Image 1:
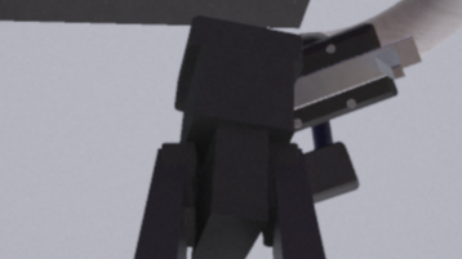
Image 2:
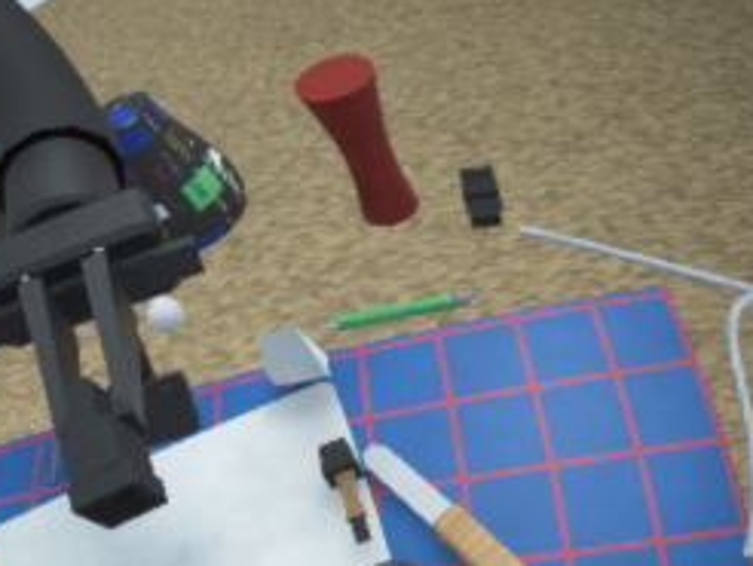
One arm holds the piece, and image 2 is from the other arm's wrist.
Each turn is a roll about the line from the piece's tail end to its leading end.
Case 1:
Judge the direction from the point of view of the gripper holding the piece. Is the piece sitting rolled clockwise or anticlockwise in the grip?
clockwise
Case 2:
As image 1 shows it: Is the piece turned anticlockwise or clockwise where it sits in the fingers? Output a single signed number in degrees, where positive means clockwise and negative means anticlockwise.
12.3
